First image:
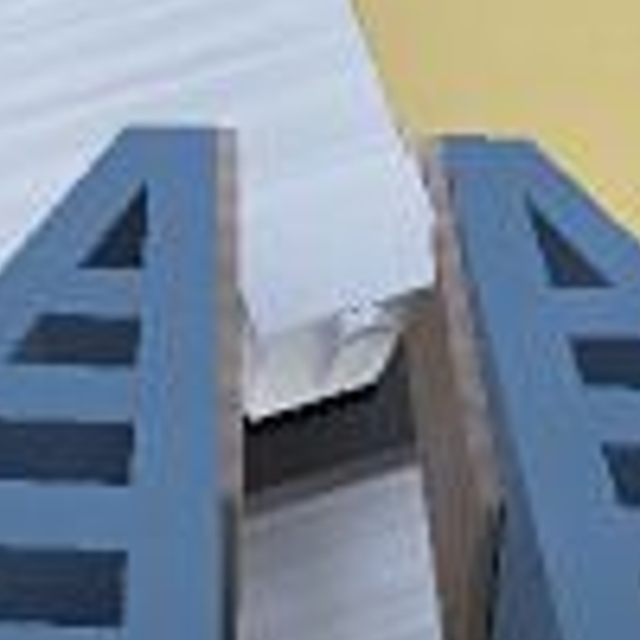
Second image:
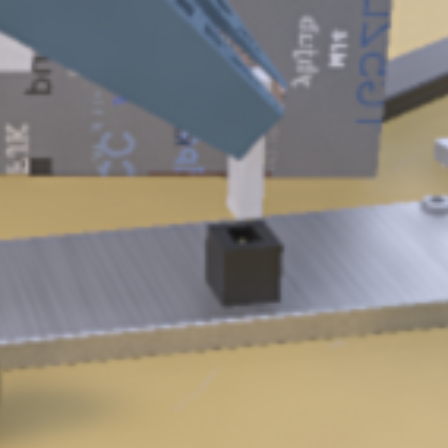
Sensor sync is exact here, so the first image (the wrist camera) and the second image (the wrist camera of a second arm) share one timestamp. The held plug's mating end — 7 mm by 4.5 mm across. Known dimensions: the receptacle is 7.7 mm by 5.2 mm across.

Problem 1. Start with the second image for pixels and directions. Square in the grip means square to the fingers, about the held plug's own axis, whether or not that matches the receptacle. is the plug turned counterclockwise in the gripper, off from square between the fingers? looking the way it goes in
yes
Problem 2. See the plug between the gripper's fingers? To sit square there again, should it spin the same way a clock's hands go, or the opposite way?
It should spin the same way as a clock's hands, by 19.0°.
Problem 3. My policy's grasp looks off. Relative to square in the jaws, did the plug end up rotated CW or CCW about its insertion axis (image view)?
CCW
